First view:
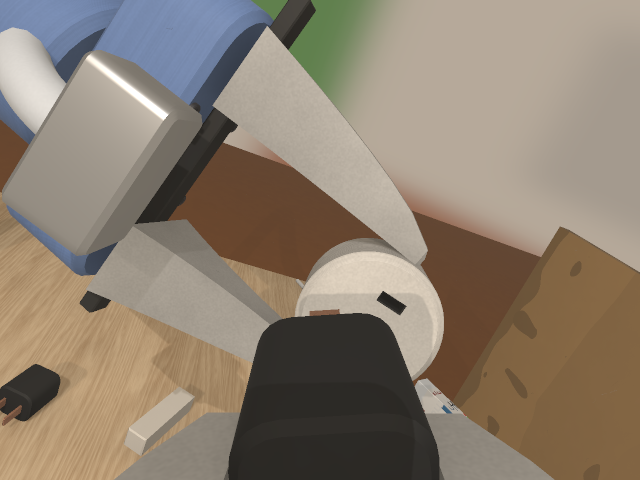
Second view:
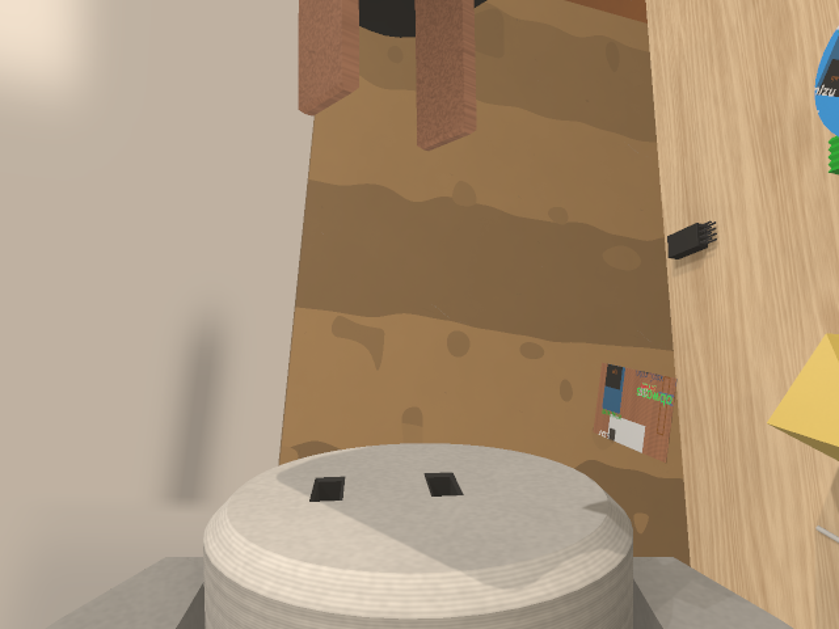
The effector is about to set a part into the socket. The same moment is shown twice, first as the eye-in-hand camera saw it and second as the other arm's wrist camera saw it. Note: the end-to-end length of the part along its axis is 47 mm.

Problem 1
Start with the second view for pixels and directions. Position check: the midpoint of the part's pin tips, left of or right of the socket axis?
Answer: right

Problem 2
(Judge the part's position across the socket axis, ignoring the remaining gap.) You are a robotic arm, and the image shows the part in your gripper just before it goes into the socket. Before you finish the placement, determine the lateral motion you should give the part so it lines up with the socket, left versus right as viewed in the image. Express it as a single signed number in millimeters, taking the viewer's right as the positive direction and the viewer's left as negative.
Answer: -1.0 mm

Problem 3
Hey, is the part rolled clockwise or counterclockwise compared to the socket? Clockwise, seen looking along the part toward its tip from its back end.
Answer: counterclockwise

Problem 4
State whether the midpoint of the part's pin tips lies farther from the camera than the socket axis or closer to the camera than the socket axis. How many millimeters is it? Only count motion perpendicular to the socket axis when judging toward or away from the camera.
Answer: closer, 15.0 mm

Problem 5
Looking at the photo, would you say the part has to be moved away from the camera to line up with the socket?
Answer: Yes

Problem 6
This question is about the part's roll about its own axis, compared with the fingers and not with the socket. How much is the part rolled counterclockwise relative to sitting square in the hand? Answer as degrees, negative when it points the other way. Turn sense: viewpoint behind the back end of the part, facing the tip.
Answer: +3

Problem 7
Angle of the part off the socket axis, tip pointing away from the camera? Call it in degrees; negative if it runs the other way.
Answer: -7

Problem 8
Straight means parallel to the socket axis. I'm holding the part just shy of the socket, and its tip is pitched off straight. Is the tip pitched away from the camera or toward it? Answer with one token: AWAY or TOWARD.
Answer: TOWARD

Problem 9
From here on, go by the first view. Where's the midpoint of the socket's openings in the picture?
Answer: [379, 320]

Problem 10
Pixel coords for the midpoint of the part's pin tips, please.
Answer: [326, 340]

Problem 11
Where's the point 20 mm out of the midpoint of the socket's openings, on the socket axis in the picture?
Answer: [382, 347]

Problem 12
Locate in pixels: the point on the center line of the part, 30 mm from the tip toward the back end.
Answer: [331, 428]

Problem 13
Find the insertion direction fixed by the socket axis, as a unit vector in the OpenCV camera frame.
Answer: [0.08, -0.17, 0.98]

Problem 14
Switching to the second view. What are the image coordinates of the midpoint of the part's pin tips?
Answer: [391, 124]

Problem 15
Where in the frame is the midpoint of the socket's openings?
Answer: [386, 486]

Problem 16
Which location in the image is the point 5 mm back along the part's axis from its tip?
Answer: [391, 67]

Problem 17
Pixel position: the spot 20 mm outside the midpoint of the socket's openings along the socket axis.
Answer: [383, 306]

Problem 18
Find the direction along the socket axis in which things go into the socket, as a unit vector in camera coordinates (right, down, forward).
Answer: [0.01, 1.00, 0.04]

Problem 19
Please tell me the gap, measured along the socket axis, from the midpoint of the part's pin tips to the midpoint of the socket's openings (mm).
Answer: 35.7 mm

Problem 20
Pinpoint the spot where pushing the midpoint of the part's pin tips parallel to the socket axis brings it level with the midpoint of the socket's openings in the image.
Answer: [397, 541]

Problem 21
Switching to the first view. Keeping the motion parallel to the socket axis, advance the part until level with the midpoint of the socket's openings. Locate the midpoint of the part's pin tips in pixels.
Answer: [335, 293]

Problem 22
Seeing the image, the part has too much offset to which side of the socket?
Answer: The left

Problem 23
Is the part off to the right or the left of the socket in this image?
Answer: The left
